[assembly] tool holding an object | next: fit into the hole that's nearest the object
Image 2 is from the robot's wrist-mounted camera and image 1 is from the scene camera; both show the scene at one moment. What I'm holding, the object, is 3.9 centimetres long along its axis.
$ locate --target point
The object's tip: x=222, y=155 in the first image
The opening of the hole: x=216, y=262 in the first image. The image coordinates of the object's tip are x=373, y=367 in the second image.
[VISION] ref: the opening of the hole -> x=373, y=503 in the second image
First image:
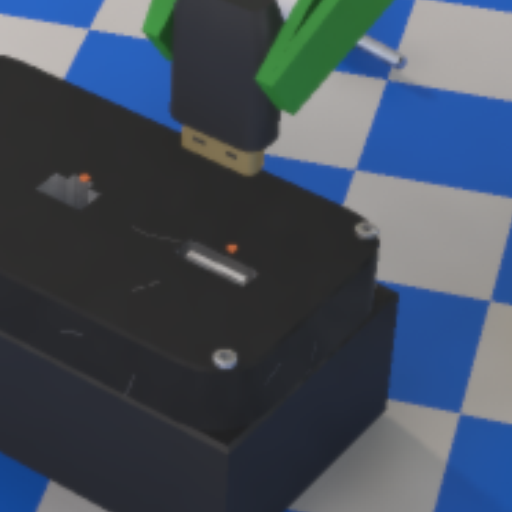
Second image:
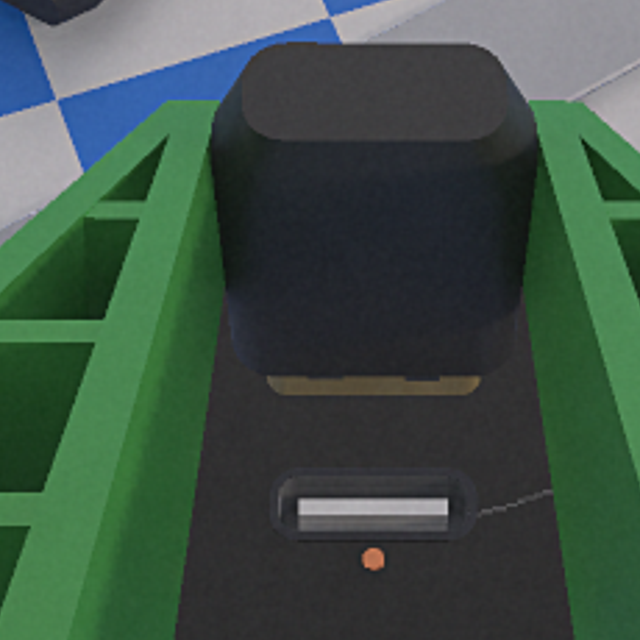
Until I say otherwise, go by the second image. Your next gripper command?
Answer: It's lined up and straight, so guide it straight in.
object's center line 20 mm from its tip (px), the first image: x=226, y=72
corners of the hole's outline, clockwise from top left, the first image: x=172, y=252, x=189, y=238, x=260, y=272, x=244, y=287
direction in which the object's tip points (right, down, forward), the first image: [0.01, 0.77, 0.64]
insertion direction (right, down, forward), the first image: [0.01, 0.77, 0.64]
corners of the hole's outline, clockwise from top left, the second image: x=279, y=475, x=467, y=476, x=468, y=532, x=277, y=532
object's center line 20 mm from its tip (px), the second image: x=374, y=240
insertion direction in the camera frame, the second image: [-0.01, 0.52, 0.86]
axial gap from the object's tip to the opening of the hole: 27 mm
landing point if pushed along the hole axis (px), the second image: x=373, y=503
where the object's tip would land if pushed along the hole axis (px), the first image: x=216, y=262
